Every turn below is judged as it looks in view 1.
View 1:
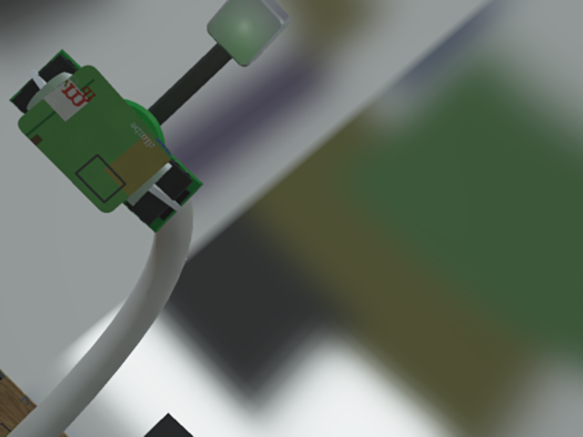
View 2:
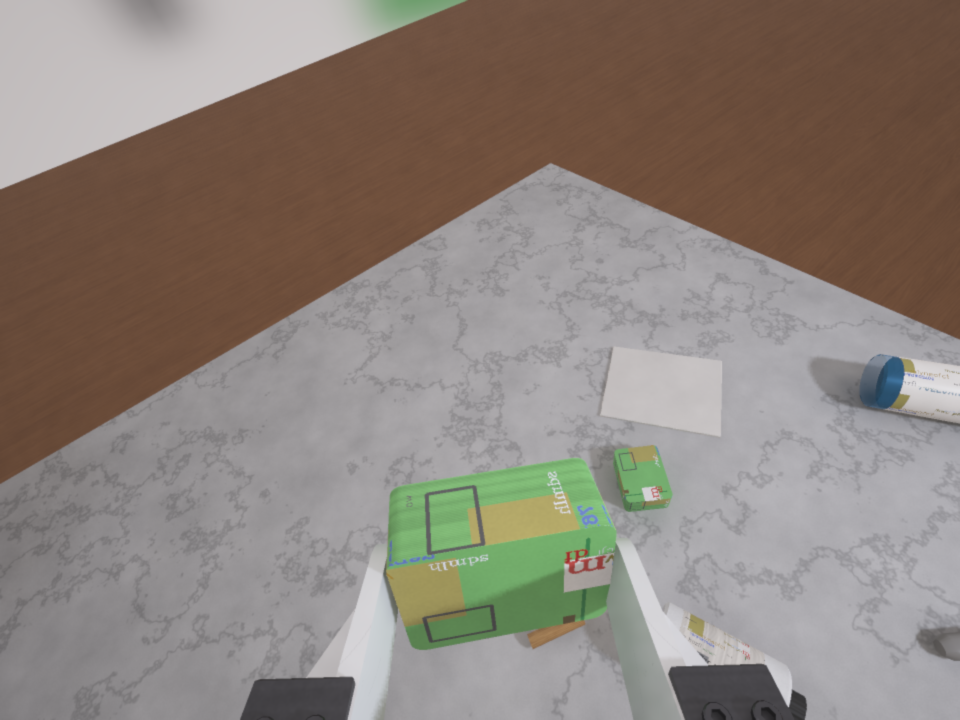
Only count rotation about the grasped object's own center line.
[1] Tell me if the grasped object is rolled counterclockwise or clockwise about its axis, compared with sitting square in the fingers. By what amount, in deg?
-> Clockwise, 4°

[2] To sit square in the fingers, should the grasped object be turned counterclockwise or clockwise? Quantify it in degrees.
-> Counterclockwise, 4°
